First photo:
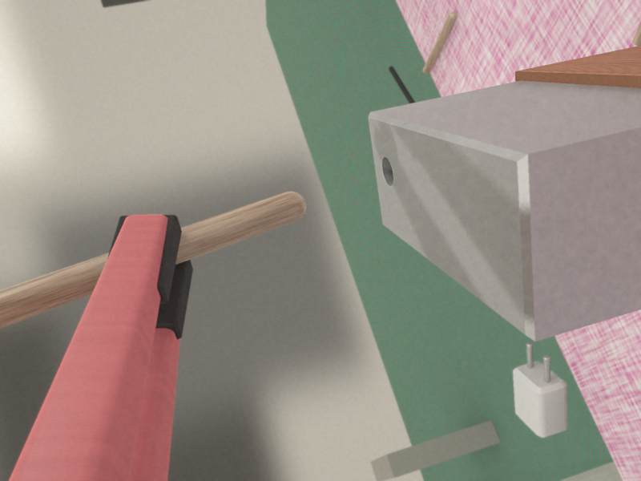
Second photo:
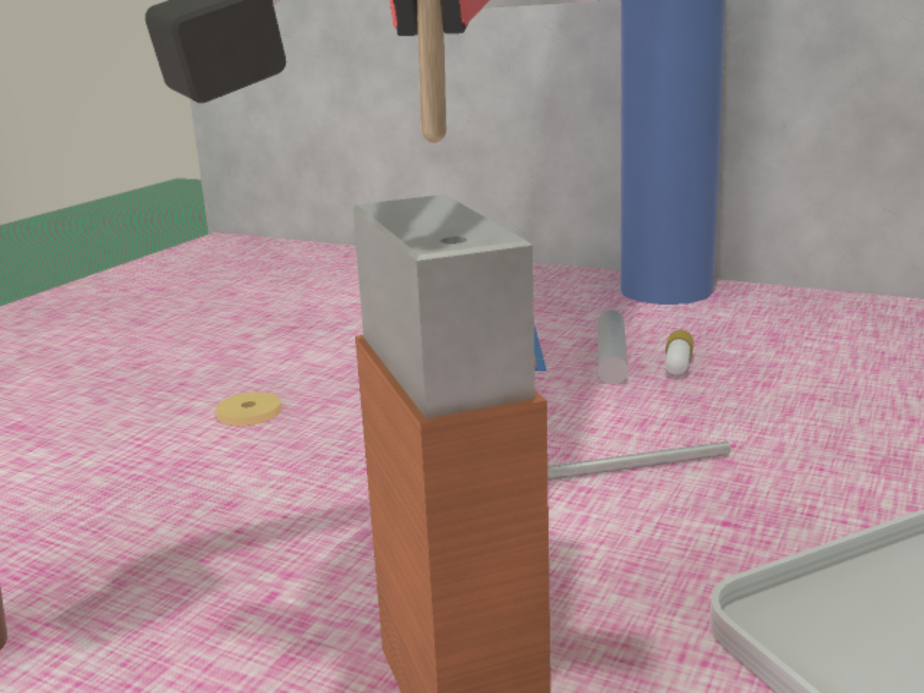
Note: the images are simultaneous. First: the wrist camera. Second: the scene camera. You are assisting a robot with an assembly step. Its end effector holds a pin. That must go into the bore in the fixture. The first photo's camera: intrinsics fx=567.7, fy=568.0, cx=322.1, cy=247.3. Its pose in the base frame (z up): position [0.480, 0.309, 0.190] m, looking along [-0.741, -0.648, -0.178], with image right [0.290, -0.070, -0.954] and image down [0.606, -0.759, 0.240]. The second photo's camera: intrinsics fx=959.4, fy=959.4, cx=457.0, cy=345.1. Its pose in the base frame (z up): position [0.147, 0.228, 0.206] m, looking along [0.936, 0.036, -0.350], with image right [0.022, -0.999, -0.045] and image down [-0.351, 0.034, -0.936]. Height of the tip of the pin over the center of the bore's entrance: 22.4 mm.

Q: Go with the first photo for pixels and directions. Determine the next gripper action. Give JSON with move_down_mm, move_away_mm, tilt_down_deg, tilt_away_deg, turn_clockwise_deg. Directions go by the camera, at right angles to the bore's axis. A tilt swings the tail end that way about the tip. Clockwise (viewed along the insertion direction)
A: {"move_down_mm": -2.3, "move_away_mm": 10.2, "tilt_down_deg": -6, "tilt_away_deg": 7, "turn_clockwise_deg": 0}
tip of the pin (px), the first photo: x=304, y=202
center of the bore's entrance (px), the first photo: x=387, y=171
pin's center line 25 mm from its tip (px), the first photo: x=188, y=242
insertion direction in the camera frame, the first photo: [0.95, -0.24, 0.18]
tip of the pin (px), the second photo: x=434, y=142
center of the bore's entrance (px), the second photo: x=453, y=240
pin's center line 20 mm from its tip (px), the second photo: x=431, y=58
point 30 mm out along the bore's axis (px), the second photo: x=447, y=115
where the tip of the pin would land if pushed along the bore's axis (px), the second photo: x=438, y=231
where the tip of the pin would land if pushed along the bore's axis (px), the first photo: x=404, y=178
